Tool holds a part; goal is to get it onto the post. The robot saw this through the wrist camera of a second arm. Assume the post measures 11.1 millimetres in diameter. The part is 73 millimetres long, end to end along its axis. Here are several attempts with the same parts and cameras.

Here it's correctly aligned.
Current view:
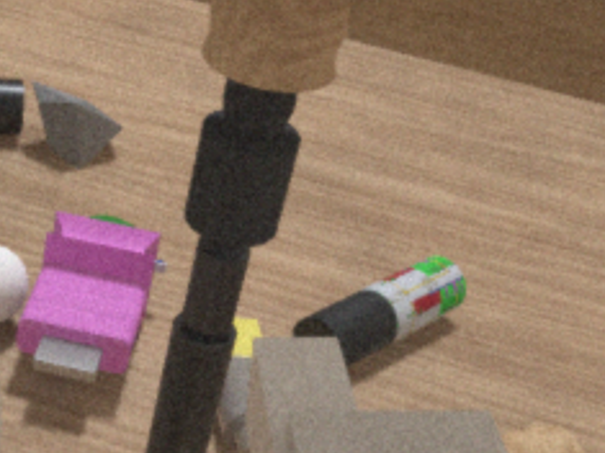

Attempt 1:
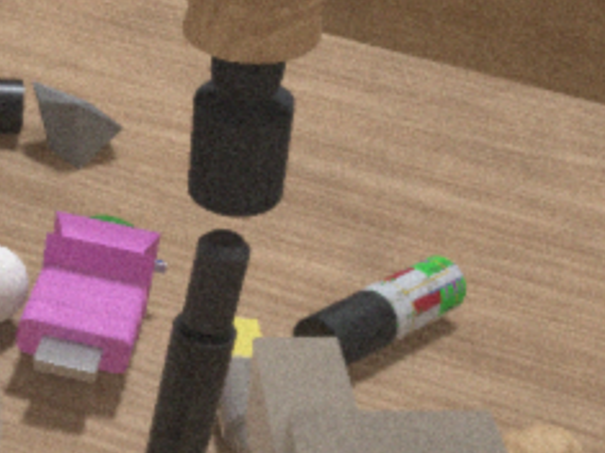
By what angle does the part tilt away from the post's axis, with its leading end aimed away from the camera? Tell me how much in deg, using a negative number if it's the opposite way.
6

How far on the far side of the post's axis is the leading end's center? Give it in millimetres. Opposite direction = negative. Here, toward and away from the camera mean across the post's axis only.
2

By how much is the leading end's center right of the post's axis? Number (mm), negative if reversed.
-1

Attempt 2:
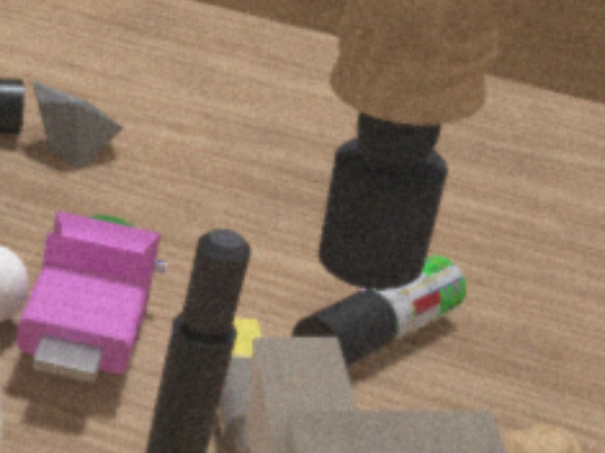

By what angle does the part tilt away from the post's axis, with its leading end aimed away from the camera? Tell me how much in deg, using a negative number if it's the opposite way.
4

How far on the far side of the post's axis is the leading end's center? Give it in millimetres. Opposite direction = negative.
-16

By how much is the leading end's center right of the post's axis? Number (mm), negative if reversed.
28

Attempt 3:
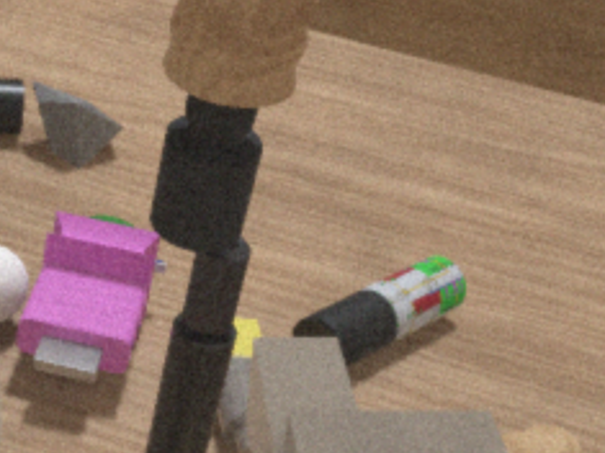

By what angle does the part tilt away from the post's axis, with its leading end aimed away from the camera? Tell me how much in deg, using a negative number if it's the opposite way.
4

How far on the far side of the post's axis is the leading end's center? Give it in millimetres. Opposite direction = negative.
1

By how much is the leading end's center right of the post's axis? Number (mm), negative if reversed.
-7

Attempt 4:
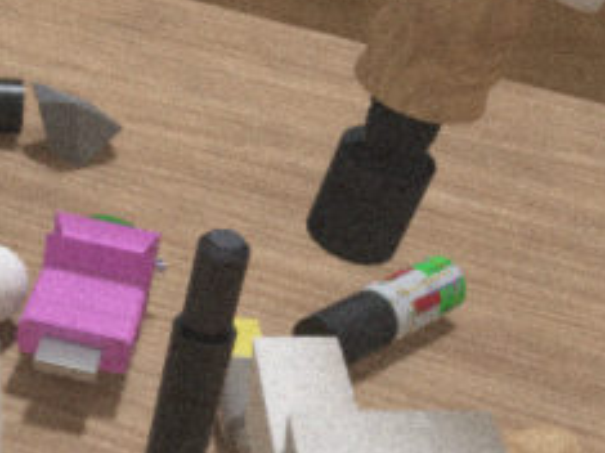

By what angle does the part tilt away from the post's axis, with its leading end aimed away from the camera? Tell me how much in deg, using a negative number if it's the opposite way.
2

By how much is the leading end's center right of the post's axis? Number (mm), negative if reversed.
24

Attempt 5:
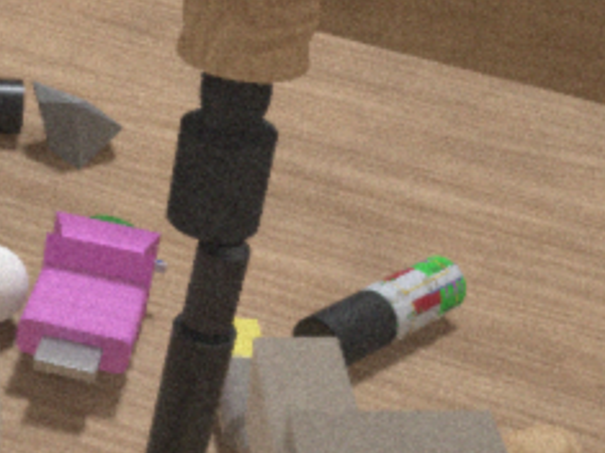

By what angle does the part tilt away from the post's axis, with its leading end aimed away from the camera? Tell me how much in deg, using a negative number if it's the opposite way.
-2

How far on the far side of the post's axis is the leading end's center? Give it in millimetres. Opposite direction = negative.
1

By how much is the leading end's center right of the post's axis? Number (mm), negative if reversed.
-4

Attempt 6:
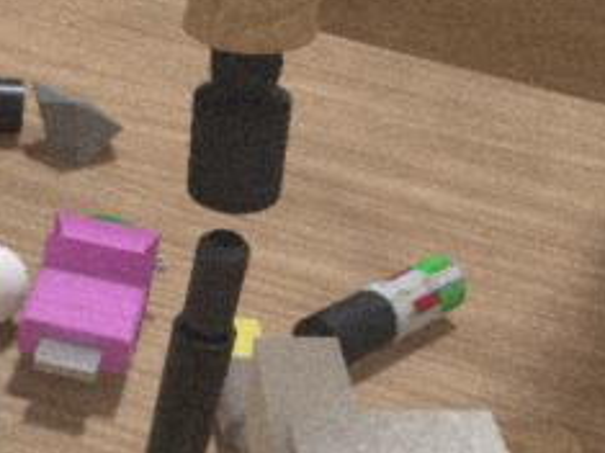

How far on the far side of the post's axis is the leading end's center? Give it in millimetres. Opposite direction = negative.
5

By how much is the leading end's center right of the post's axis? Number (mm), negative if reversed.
-1

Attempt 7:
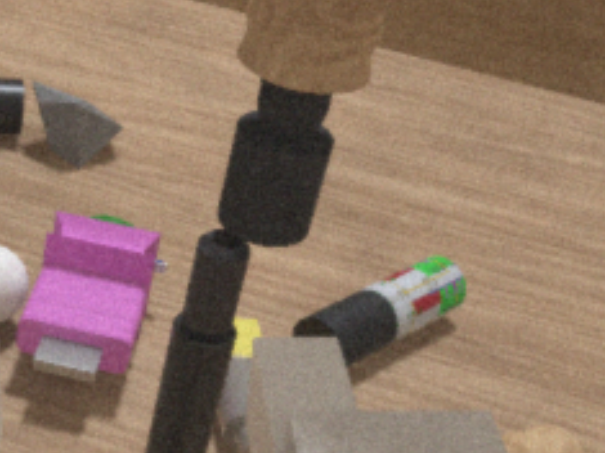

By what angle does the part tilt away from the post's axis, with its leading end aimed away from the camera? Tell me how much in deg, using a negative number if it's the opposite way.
0

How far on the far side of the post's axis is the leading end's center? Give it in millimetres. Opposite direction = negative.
4

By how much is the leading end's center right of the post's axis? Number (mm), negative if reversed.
6
